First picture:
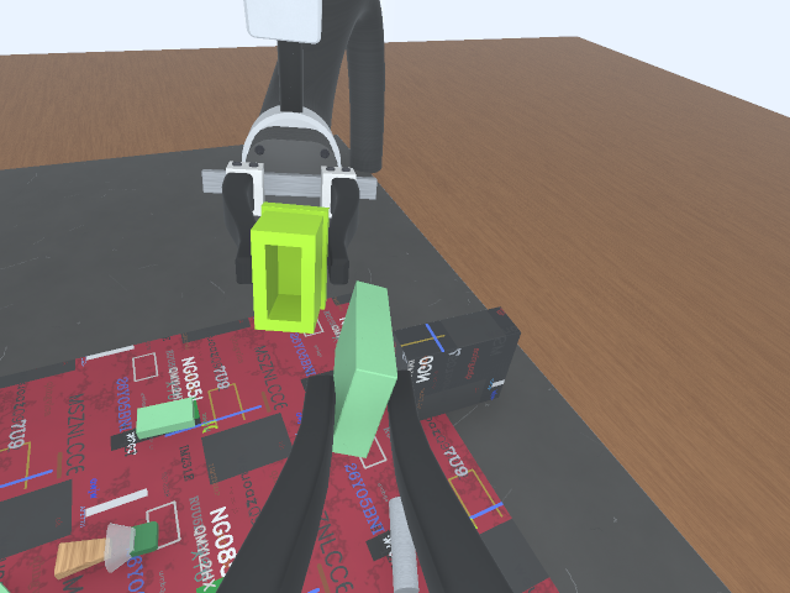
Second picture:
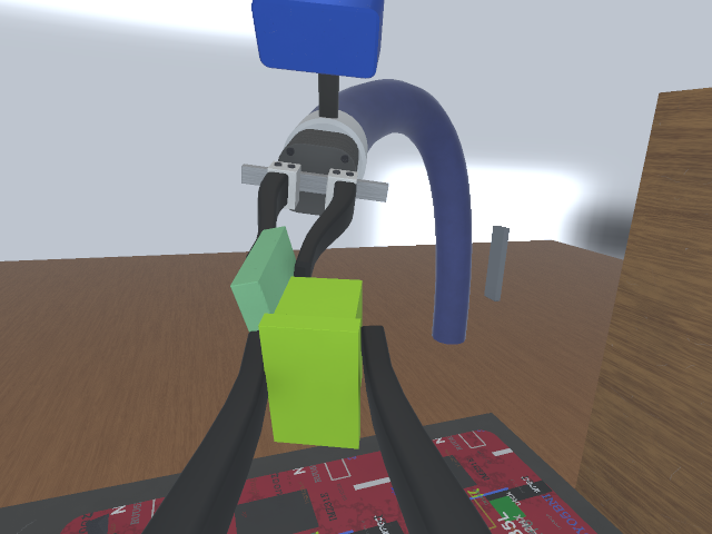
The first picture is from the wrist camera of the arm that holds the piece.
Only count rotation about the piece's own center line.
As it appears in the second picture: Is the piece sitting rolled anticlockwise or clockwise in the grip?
anticlockwise
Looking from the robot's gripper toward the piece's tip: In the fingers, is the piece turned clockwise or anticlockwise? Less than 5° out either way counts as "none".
clockwise
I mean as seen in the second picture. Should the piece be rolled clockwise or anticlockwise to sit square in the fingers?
clockwise
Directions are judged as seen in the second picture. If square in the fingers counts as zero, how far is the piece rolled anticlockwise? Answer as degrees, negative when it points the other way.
19
